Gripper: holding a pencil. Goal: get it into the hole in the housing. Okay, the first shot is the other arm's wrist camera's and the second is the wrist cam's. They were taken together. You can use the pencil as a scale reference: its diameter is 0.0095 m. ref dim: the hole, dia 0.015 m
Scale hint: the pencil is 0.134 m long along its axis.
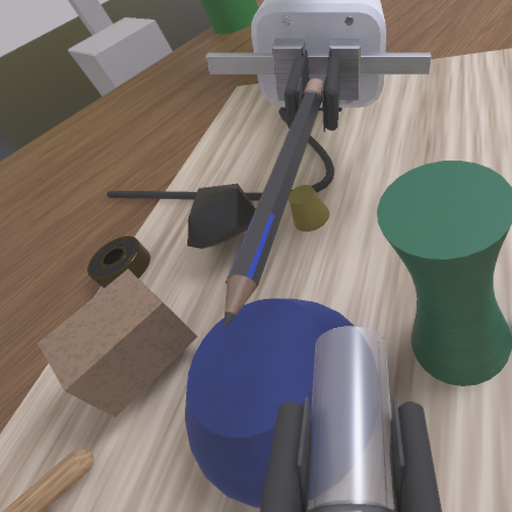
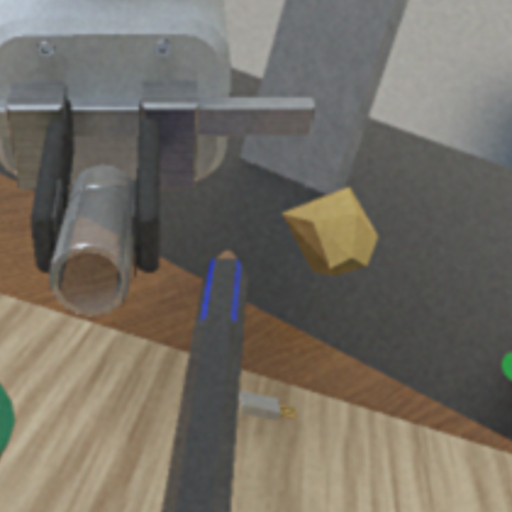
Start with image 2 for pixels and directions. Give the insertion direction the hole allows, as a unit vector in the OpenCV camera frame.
[0.01, -0.44, 0.90]
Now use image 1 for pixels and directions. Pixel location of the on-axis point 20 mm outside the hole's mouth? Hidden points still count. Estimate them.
[350, 285]
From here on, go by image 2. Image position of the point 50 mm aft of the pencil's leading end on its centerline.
[214, 365]
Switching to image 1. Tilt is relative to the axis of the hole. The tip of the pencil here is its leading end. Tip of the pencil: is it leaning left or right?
Left.
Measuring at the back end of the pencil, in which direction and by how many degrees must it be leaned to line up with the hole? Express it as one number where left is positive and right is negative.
+6°
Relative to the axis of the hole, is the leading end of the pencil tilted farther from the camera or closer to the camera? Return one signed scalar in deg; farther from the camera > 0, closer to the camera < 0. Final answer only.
1
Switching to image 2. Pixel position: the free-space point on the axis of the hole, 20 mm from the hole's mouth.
[82, 323]
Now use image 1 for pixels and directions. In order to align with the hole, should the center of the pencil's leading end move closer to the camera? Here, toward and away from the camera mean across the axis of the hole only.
No
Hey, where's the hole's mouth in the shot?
[350, 344]
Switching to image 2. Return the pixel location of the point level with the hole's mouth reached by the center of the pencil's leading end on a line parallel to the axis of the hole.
[228, 249]
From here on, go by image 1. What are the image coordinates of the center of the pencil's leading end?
[225, 325]
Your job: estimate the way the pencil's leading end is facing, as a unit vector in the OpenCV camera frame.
[-0.12, 0.69, -0.72]
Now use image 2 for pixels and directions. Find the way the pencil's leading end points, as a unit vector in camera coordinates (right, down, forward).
[0.13, -0.43, 0.89]
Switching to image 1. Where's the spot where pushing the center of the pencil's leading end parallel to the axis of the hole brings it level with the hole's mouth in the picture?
[225, 328]
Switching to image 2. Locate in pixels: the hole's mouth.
[89, 281]
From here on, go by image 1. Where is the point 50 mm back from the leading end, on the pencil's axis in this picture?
[274, 199]
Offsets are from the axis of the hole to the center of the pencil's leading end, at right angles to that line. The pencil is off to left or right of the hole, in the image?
Left
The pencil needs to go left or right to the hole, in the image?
Right
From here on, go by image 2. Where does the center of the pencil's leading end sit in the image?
[228, 250]
